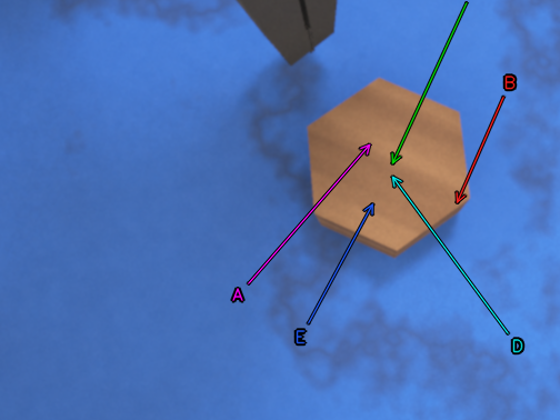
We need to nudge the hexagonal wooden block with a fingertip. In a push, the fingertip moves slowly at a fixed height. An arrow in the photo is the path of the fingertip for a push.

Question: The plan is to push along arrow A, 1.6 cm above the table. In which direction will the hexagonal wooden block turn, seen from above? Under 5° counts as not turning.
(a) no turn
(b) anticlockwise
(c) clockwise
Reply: c
